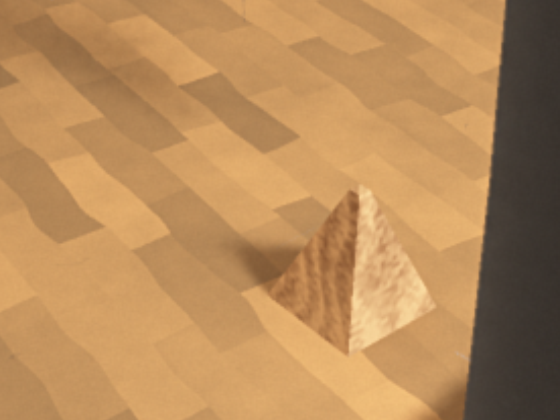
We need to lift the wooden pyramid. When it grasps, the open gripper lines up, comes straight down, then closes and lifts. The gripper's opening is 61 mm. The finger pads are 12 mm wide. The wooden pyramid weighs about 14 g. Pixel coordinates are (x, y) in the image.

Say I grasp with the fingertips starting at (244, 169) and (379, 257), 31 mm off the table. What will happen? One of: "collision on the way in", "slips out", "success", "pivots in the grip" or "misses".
success
